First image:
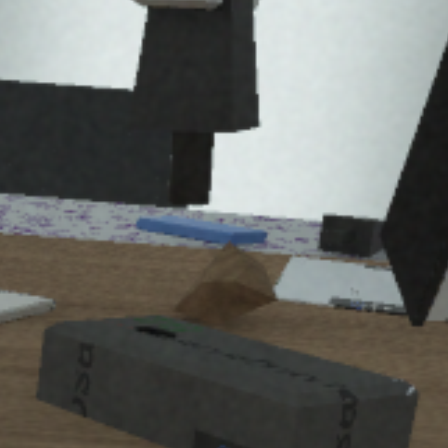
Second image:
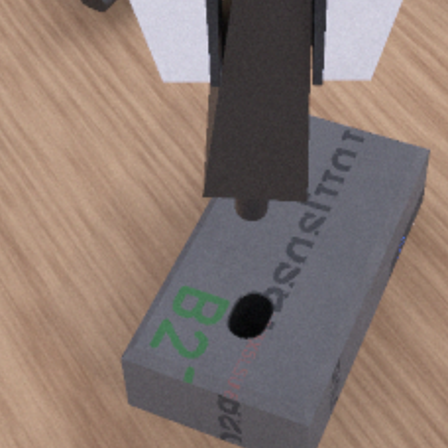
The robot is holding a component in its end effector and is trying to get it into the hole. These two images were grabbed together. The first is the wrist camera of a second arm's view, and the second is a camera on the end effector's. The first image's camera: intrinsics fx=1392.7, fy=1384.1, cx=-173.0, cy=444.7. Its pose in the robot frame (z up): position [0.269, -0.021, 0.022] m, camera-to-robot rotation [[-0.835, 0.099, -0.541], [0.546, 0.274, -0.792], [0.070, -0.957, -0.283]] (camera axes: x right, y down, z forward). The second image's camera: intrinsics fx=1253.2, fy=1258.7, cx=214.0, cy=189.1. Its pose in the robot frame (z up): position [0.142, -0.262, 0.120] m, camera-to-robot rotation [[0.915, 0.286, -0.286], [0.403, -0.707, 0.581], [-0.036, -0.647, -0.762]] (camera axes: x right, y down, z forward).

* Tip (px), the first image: x=188, y=203
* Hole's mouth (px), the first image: x=156, y=331
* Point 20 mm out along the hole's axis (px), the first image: x=173, y=207
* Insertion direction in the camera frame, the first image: [-0.07, 0.96, 0.28]
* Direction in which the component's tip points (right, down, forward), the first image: [0.02, 0.95, 0.30]
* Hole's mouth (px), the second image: x=250, y=314
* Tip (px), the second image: x=251, y=200
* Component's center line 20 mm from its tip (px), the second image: x=261, y=92
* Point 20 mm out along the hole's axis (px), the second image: x=248, y=220
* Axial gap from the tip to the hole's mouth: 20.9 mm
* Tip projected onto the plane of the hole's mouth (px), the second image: x=253, y=299
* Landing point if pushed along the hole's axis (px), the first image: x=169, y=334
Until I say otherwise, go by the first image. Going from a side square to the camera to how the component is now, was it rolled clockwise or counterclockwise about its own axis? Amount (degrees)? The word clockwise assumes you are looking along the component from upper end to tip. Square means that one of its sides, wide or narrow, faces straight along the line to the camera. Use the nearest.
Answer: Unclear from this view: probably between 44° clockwise and 13° clockwise. I'd look again from closer, or from another side.
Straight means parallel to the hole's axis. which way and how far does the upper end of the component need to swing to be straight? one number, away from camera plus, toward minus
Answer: +2°
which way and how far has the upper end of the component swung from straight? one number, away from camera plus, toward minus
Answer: -2°
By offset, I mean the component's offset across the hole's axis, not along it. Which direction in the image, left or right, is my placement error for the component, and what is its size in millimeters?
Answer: Right, 2.2 mm
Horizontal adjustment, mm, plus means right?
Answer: -2.2 mm
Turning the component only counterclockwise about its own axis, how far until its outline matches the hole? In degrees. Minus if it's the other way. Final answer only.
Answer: -21
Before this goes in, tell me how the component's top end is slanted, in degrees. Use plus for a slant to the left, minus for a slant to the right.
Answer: +5°
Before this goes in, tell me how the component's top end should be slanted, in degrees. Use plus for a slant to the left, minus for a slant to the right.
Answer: -5°
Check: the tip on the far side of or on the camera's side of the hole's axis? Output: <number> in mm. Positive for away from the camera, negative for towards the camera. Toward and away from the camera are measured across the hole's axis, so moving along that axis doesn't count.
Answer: -1.2
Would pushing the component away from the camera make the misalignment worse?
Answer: No
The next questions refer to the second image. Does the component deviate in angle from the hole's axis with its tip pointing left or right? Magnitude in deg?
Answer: 4° left
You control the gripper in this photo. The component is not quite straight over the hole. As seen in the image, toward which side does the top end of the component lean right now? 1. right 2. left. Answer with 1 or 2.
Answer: 1
